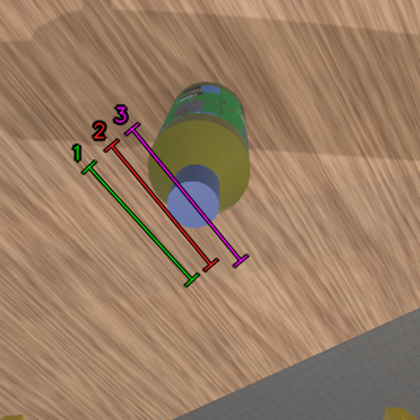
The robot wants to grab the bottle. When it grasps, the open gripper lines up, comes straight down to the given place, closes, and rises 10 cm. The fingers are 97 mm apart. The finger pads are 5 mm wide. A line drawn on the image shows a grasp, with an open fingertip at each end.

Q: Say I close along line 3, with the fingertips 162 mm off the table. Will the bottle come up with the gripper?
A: Yes.
